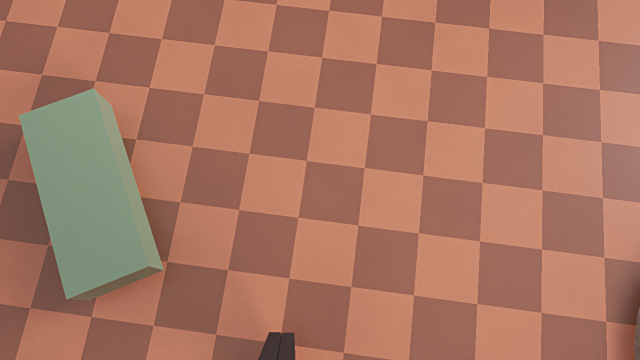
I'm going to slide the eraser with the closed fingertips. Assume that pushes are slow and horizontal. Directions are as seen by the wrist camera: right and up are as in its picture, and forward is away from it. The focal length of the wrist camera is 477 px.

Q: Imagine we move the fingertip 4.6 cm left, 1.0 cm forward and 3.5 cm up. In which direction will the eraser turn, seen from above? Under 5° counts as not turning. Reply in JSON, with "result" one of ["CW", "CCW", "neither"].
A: {"result": "CW"}
